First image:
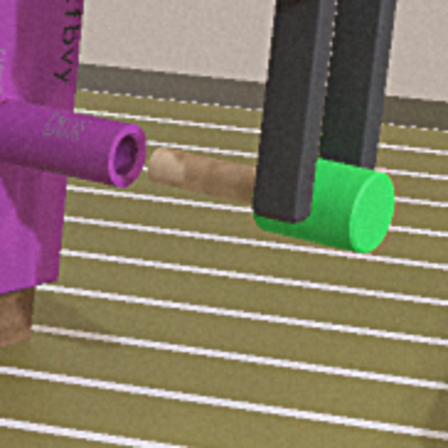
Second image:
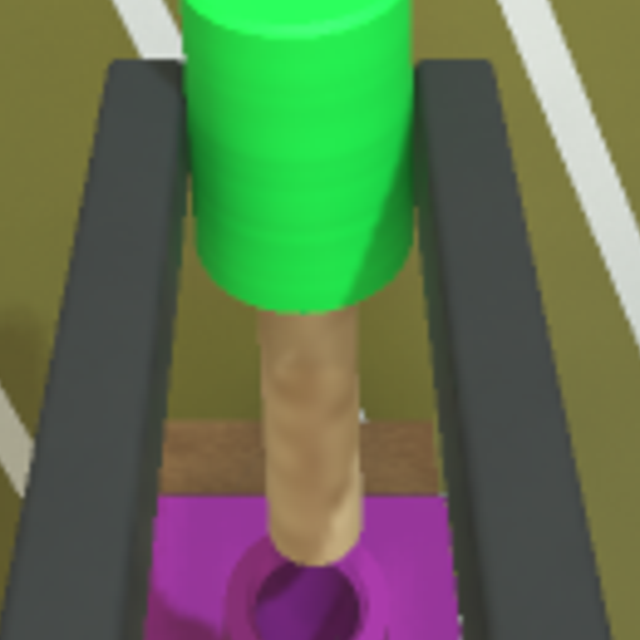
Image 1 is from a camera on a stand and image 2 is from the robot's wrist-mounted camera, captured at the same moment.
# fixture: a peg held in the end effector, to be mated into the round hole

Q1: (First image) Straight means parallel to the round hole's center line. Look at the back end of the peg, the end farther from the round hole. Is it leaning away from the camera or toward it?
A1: Away
